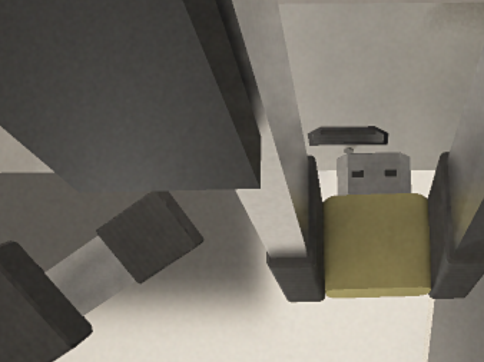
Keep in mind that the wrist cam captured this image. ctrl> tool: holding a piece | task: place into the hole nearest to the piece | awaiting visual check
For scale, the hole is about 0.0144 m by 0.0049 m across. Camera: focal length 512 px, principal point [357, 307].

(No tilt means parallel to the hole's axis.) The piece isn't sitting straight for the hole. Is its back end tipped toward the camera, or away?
Away
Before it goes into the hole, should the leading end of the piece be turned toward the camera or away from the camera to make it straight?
away
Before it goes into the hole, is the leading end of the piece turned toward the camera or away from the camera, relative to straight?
toward
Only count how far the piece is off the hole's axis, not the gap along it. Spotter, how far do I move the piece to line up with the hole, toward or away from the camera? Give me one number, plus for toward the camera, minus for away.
-3.6 mm
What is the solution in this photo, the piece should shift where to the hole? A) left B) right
A
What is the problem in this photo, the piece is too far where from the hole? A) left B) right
B
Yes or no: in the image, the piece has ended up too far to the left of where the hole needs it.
No
